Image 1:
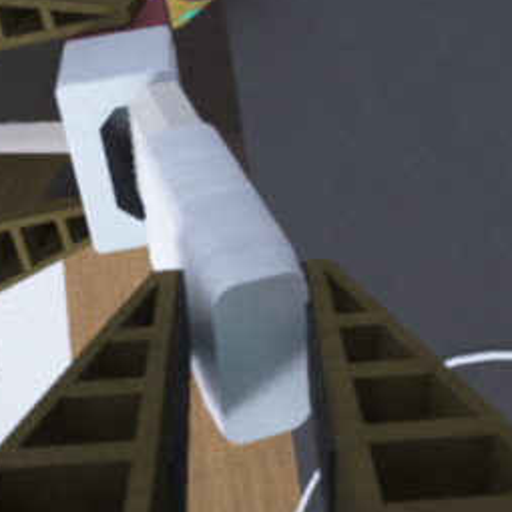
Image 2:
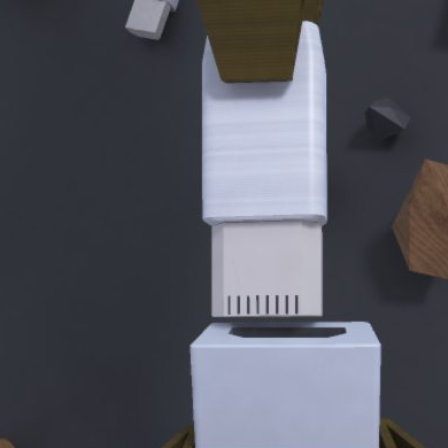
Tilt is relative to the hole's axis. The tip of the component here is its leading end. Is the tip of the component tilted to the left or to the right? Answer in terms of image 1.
The tip is tilted to the left.

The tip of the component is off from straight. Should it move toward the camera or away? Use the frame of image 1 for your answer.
toward

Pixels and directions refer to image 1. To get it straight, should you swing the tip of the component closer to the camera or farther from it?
closer

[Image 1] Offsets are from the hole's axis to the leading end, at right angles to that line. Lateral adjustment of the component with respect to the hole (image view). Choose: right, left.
Left

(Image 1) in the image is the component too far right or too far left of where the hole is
too far right

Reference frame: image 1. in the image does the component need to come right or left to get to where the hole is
left

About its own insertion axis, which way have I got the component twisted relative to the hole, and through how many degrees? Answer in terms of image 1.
Clockwise, through 5 degrees.

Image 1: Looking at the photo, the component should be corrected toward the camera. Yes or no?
No

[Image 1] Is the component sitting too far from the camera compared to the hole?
No

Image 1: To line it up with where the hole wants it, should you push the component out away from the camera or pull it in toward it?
Push out
